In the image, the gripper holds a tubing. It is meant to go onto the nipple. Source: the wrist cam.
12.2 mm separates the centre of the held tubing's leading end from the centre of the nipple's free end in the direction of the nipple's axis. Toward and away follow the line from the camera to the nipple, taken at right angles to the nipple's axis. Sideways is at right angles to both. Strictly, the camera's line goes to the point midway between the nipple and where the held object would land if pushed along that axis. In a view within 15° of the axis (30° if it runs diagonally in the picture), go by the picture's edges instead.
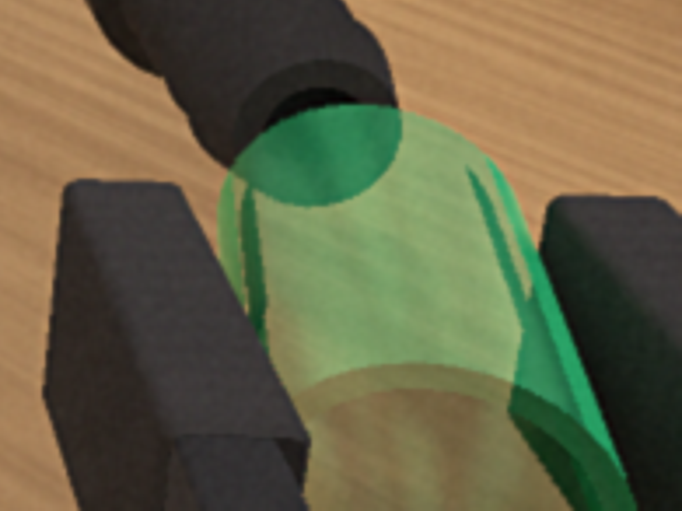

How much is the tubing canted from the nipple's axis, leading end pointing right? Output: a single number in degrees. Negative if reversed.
12

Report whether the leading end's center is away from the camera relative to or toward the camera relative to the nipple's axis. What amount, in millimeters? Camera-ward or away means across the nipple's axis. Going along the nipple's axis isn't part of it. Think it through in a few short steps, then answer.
Leading end at x=366, y=231, nipple at x=317, y=134
Gap along the axis ≈ 12.2 mm
Pushed straight on, it lands at x=305, y=142
Its miss has a component of 0.9 px away from the camera
Scale that way ≈ 11.21 px/mm
Offset = 0.9 / 11.21 = 0.1 mm
=> away, 0.1 mm

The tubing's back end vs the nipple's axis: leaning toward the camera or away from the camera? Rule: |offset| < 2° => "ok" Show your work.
Leading end at x=366, y=231
20 mm back along its center line: x=407, y=407
If it were straight, that would be at x=497, y=418
The difference has a component of 43.7 px toward the camera
At about 13.9 px/mm, that's 43.7 / 13.9 = 3.1 mm
Its back end leans asin(3.1 / 20) = 9° that way, so its leading end points away from the camera
=> toward

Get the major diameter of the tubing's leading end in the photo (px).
310 px

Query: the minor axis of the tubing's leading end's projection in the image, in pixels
248 px

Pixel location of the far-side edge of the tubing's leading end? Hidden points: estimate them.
x=441, y=345

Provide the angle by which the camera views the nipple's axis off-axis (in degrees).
36°
